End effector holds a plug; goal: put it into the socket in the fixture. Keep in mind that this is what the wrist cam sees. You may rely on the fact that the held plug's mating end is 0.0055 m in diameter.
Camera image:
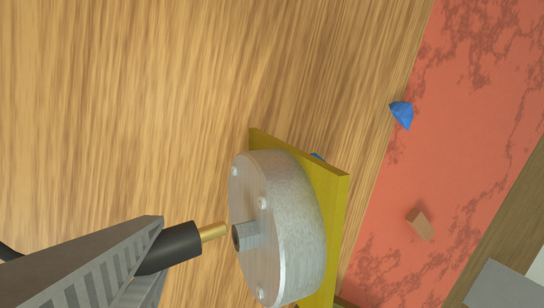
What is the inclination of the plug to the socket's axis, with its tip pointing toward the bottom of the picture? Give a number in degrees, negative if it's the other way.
-7

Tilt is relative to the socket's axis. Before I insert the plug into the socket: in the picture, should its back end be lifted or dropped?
Lifted

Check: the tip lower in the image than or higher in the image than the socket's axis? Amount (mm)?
higher, 5.1 mm

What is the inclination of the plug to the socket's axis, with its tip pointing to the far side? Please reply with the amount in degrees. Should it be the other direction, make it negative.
5

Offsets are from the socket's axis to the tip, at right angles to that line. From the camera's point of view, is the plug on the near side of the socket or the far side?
The near side.

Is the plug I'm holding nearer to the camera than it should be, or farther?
It's nearer than it should be.

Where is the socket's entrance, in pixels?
(235, 238)

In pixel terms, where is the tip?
(225, 226)

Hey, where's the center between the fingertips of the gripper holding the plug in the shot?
(157, 241)

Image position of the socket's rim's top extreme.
(234, 231)

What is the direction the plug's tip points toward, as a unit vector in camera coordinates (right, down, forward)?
[0.84, -0.18, 0.51]

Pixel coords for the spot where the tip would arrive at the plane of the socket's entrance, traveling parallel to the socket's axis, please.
(244, 222)
